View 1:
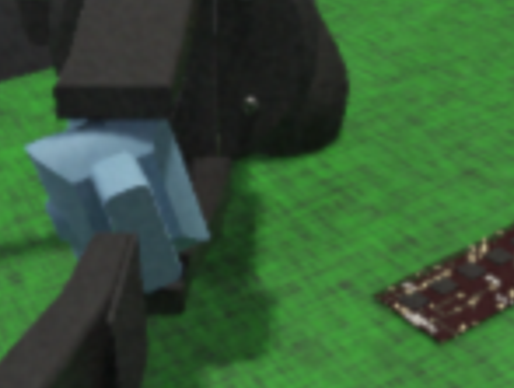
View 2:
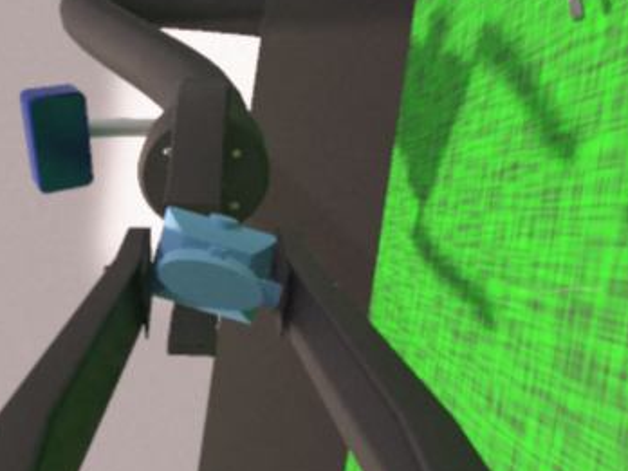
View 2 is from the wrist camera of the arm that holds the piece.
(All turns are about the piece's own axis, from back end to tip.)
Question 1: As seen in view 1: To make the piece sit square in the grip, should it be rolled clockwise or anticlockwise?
clockwise
